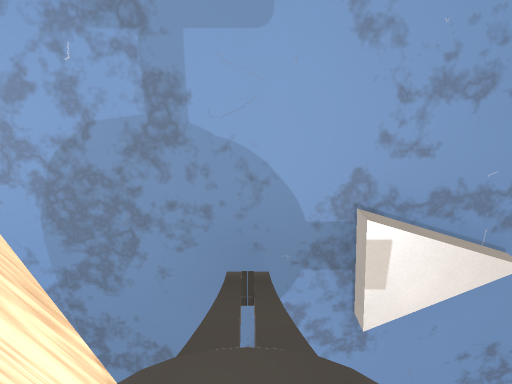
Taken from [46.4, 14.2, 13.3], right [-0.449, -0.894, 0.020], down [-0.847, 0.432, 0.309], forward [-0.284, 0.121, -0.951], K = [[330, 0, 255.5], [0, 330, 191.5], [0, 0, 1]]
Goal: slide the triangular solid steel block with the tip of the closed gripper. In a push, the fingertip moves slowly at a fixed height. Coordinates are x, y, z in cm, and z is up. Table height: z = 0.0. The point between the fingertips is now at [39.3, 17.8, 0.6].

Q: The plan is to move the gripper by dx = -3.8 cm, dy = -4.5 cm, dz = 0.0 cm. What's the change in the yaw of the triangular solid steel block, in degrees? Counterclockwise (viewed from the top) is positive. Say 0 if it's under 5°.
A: 19

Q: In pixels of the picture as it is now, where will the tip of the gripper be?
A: [372, 299]
